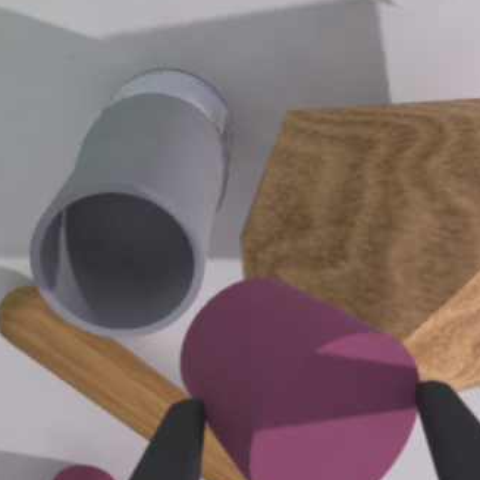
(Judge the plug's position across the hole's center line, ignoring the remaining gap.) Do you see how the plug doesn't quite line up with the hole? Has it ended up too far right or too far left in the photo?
It's ended up too far right.
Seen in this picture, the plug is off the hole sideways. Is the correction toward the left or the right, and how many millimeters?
Toward the left, 22.4 mm
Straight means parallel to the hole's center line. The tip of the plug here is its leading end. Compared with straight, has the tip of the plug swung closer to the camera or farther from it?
farther
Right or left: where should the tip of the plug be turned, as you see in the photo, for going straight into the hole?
right
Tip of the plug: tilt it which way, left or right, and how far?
29° to the right
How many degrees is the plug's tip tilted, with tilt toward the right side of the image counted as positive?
-29°
